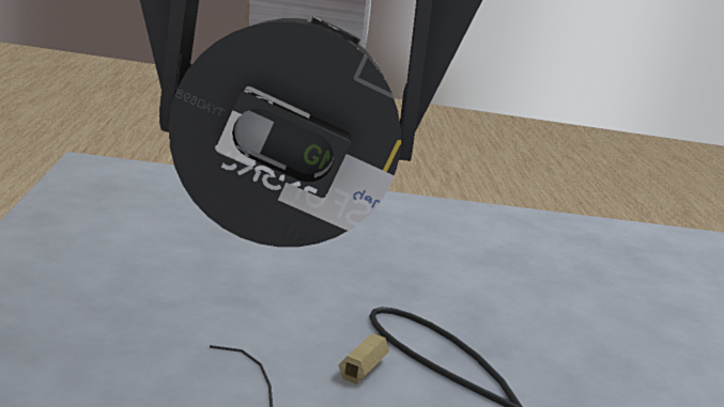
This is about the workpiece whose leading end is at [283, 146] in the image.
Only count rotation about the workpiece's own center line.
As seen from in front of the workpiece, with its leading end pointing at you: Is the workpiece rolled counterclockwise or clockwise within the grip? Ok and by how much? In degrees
Clockwise, 19°
